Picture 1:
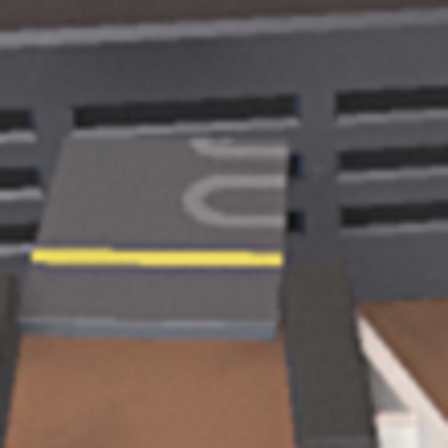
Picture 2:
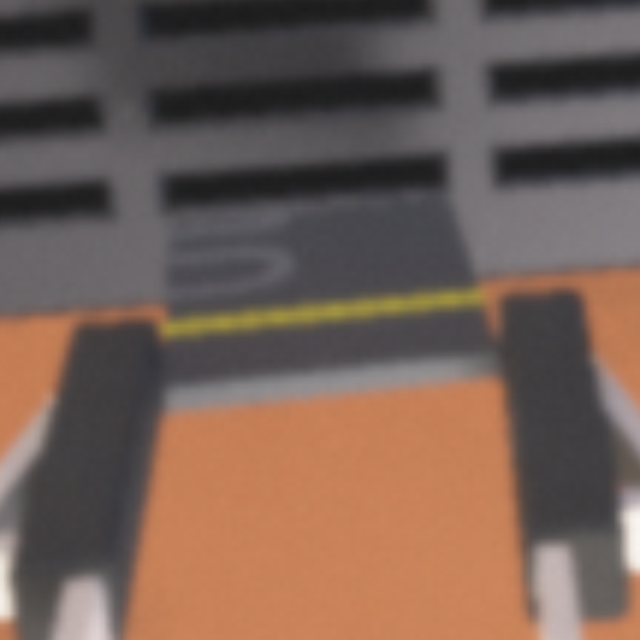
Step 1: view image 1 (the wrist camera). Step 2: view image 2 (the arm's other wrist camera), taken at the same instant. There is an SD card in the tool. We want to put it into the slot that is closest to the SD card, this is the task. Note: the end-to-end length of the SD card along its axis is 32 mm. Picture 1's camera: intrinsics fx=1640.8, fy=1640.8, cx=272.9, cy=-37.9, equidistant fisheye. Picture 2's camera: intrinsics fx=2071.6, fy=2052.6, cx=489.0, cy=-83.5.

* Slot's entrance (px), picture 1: (184, 116)
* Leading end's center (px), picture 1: (176, 145)
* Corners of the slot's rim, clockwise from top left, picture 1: (71, 110), (295, 98), (296, 121), (74, 133)
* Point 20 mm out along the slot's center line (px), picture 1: (186, 221)
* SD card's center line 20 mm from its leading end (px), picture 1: (158, 254)
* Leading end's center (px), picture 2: (311, 219)
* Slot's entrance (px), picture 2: (303, 183)
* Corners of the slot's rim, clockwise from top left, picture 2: (161, 178), (442, 156), (444, 188), (164, 210)
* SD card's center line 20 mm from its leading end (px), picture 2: (324, 314)
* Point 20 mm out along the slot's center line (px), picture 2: (291, 267)
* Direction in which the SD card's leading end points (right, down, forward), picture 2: [-0.13, -0.22, 0.97]
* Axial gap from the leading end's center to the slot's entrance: 7 mm
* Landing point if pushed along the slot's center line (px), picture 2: (314, 191)
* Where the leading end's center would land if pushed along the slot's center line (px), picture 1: (175, 110)
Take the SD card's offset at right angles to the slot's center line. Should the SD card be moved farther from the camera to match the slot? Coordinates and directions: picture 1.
Yes
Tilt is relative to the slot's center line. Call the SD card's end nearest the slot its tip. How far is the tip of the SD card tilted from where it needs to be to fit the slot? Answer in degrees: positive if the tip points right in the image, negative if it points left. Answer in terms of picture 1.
+5.2°
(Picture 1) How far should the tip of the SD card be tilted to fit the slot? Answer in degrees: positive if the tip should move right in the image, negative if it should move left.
-5.2°
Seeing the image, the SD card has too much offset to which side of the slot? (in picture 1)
The left
